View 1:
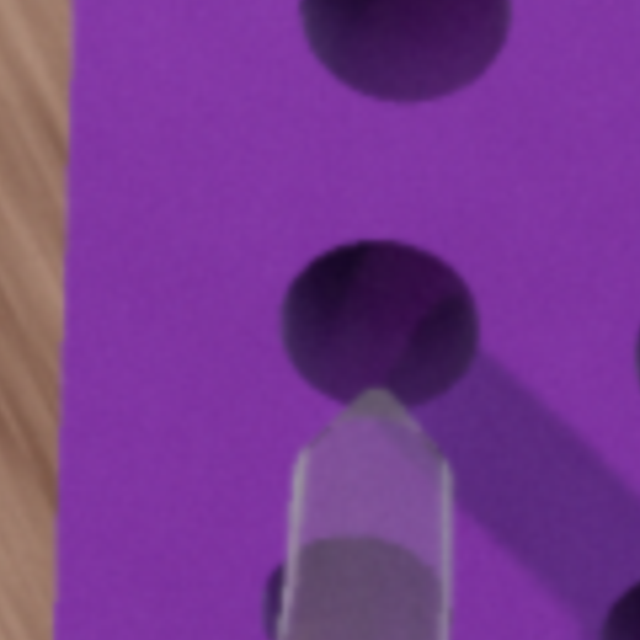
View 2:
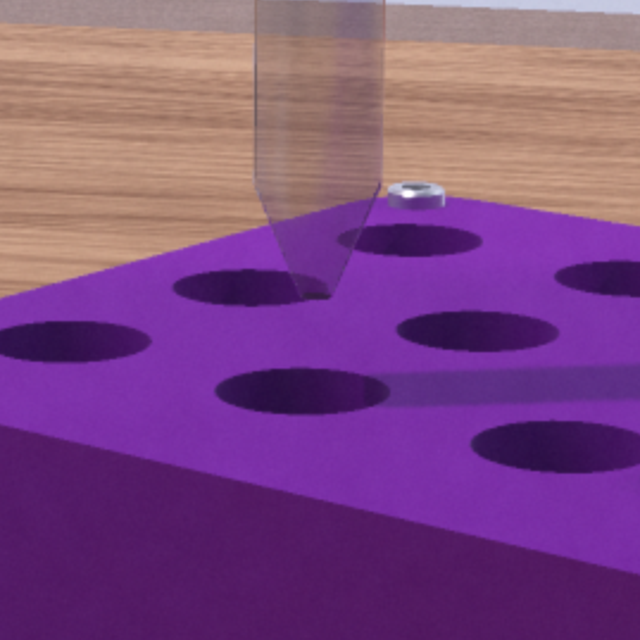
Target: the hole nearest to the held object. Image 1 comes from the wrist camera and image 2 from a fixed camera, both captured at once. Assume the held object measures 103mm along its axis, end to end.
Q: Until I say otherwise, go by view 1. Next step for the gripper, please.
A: It's lined up and straight, so slide it straight in.
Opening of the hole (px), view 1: [379, 326]
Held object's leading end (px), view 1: [376, 404]
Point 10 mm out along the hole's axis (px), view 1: [375, 408]
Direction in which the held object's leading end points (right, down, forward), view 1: [0.11, -0.41, 0.91]
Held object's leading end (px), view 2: [316, 296]
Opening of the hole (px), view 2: [302, 390]
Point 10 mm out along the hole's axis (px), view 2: [303, 265]
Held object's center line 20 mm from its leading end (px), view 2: [319, 40]
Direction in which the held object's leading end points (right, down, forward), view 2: [-0.01, 0.98, 0.22]
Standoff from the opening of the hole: 7.7 mm
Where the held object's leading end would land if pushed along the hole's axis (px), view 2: [315, 393]
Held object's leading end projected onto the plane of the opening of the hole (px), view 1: [380, 341]

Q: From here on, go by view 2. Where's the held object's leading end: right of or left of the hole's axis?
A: Right

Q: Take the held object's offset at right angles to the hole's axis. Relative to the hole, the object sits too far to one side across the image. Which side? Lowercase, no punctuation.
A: right

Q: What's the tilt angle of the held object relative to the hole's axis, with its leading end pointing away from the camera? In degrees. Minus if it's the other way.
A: 0
